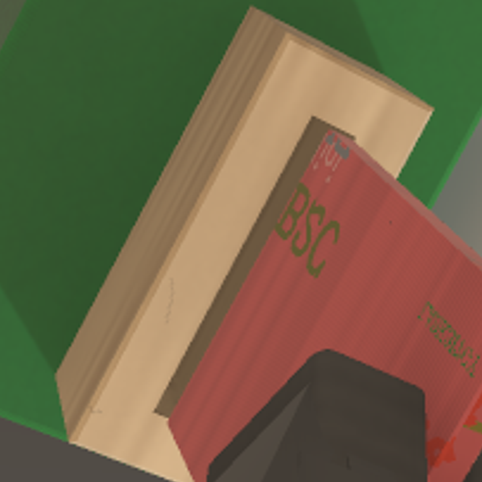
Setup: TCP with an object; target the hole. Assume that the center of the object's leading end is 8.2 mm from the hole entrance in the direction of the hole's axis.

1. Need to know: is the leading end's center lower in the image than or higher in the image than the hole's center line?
higher

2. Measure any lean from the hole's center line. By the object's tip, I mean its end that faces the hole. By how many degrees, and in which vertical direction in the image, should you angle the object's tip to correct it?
4° down

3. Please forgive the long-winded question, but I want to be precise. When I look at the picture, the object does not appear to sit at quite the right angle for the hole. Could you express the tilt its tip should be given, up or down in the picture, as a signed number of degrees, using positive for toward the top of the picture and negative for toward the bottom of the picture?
-4°

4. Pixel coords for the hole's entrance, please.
(254, 275)

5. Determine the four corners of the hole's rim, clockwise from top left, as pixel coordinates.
(312, 115), (356, 137), (198, 430), (153, 412)

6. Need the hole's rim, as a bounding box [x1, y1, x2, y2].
[153, 115, 356, 430]

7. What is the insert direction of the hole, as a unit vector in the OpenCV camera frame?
[-0.30, -0.23, 0.93]

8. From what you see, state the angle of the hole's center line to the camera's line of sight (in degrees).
22 degrees

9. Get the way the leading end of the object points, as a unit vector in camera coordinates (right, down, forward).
[-0.36, -0.30, 0.88]

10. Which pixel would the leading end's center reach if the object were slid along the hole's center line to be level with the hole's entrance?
(236, 247)
